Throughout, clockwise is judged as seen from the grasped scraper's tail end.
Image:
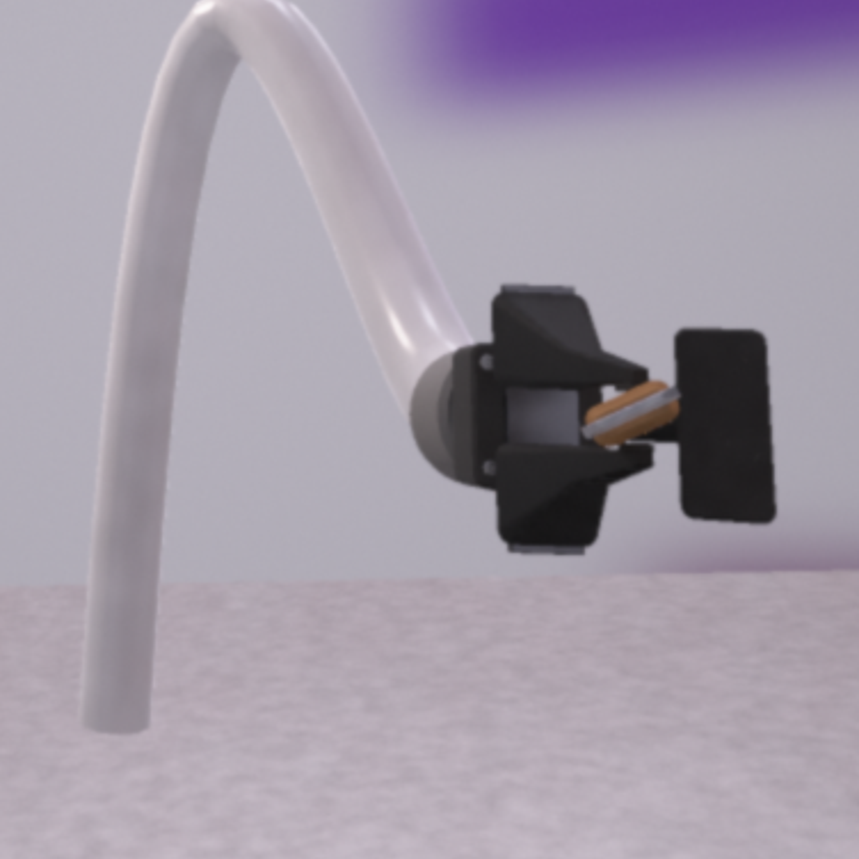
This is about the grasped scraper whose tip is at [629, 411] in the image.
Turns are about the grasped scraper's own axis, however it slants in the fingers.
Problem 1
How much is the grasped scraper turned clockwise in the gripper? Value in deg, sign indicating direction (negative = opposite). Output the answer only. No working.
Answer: +26.0
